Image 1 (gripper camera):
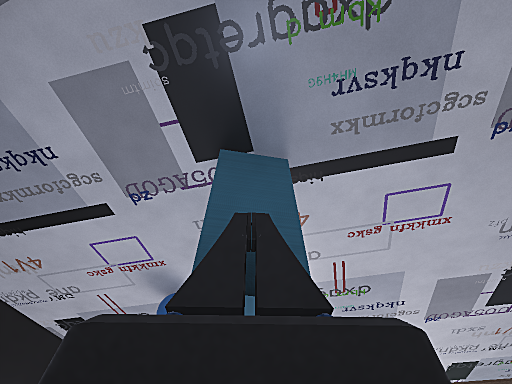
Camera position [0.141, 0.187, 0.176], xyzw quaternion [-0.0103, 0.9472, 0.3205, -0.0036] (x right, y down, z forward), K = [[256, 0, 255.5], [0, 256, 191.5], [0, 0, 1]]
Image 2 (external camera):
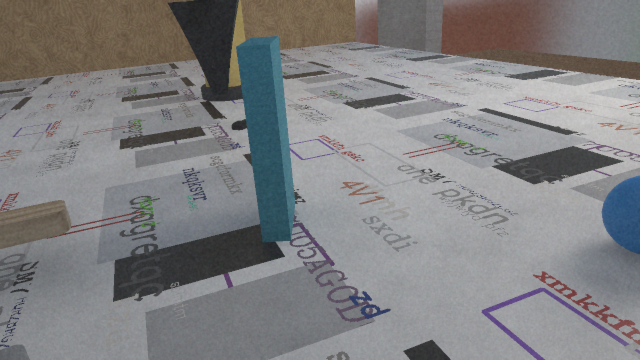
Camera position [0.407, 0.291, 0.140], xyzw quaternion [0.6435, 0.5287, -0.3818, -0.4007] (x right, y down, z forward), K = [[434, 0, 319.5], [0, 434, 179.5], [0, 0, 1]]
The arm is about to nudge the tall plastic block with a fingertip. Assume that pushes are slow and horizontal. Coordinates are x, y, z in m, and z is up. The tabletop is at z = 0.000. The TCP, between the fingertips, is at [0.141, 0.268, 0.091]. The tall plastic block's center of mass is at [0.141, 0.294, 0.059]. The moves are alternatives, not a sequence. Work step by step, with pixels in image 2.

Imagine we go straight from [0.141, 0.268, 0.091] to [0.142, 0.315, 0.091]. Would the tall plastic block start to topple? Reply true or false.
Center of mass: [270, 138]
Path: [221, 92] to [299, 85]
The push is 0.091 m up, and the edge of the base is 0.009 m past the center of mass.
Tipping takes table friction over about 0.1, and most tables have more.
Answer: true

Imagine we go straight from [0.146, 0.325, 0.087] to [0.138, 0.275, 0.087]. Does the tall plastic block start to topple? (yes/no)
Center of mass: [270, 138]
Path: [318, 91] to [234, 97]
The push is 0.087 m up, and the edge of the base is 0.009 m past the center of mass.
Tipping takes table friction over about 0.1, and most tables have more.
Answer: yes
